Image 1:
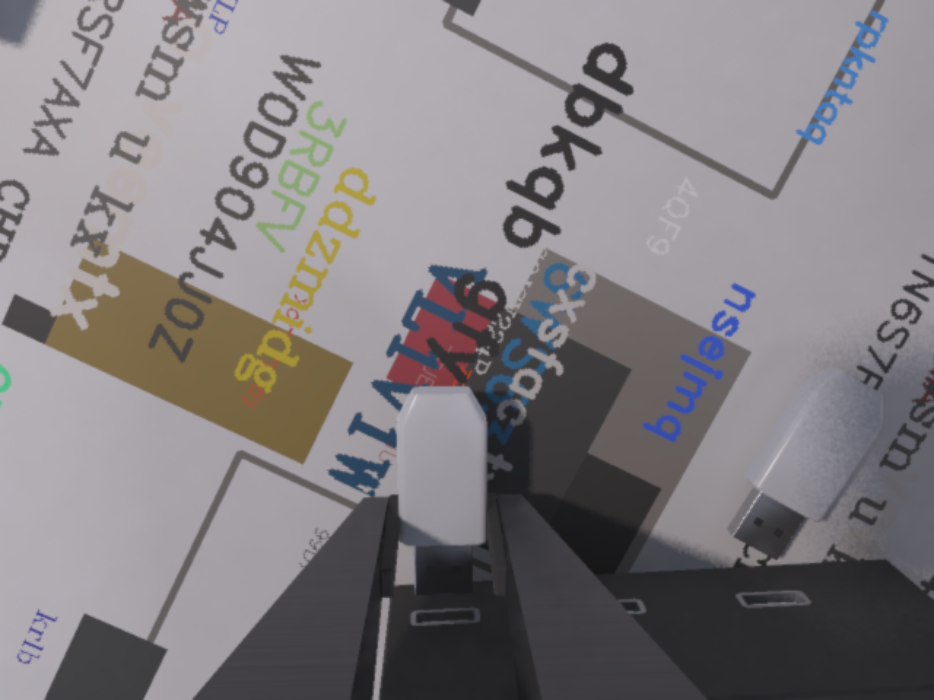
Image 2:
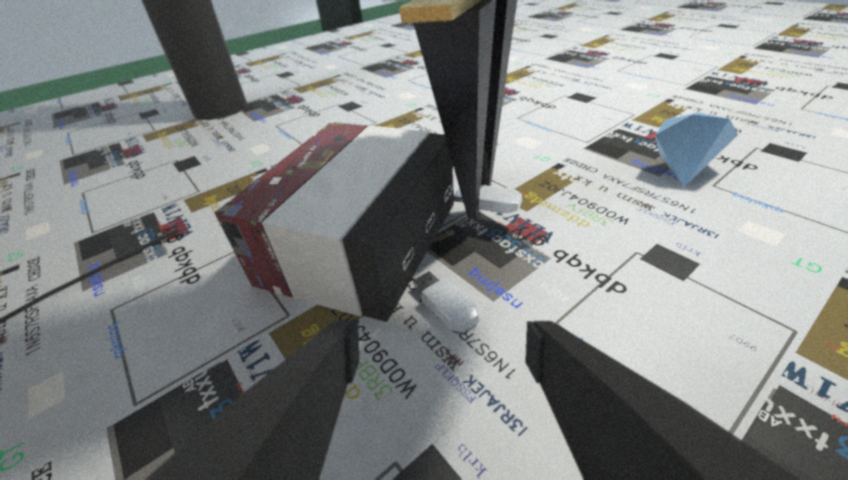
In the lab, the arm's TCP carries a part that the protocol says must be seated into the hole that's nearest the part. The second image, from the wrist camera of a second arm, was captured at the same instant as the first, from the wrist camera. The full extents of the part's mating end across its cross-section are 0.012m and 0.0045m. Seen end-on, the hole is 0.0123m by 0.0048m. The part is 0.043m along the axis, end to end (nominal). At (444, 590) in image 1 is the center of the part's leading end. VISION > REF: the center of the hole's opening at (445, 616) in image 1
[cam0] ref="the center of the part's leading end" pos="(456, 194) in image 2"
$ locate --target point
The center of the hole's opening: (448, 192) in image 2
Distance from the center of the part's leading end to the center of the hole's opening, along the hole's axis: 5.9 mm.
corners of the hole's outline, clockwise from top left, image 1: (416, 613), (474, 610), (475, 620), (415, 623)
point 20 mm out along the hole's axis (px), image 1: (440, 525)
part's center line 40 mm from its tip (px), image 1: (441, 405)
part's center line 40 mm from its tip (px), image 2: (515, 201)
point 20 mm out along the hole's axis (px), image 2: (476, 197)
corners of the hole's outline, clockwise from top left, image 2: (451, 185), (451, 191), (445, 200), (445, 194)
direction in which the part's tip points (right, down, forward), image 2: [-0.91, -0.16, 0.38]
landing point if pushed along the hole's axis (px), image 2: (448, 192)
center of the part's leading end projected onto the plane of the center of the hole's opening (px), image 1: (445, 616)

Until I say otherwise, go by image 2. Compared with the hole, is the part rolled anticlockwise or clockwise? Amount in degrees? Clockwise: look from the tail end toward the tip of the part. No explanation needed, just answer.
0°

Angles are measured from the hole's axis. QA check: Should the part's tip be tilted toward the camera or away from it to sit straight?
The tip should be tilted 3° toward the camera.

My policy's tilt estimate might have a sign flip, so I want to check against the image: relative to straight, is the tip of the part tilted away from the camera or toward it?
The tip is tilted away from the camera.

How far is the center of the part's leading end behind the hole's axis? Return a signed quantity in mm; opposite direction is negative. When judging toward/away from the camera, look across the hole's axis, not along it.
+0.1

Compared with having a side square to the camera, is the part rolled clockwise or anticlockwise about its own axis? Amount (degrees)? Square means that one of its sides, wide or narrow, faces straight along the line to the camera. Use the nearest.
anticlockwise, 35°
